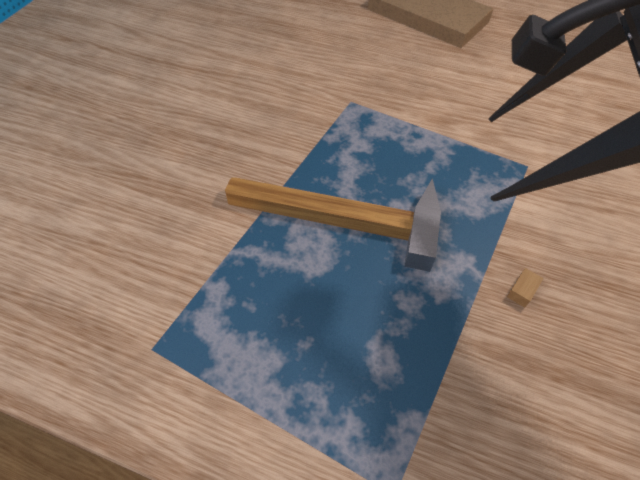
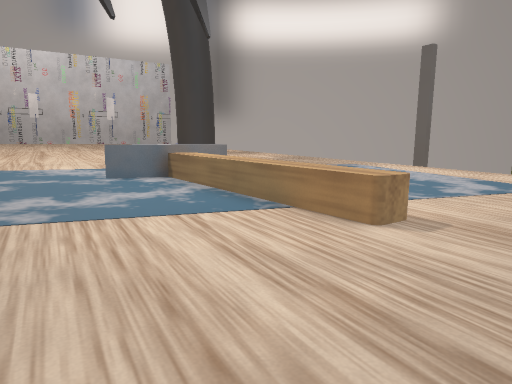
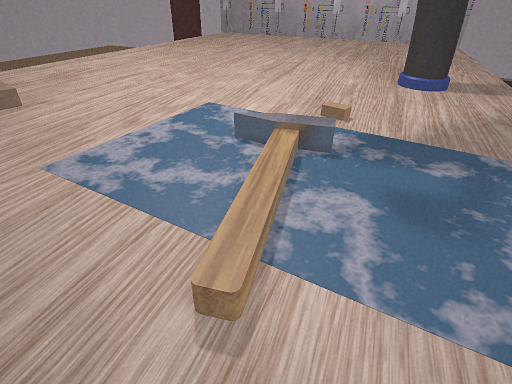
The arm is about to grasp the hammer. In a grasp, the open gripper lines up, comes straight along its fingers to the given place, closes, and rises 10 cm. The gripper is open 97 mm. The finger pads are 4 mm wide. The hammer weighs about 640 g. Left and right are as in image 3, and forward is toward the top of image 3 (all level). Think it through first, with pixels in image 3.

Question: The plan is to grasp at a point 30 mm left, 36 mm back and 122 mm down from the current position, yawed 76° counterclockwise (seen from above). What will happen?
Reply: Open fingertips: (257, 143) and (292, 115)
Their height above the table: 19 mm
Way in: clear.
The fingers overlap it by 13 mm from their tips.
Width at the pads: 29 mm
Once gripped, the pads press on it about 5° from head-on.
Weight: about 640 g
Center of mass: (289, 136)
The pads can hold that.
Answer: It's held firmly, and lifts cleanly.
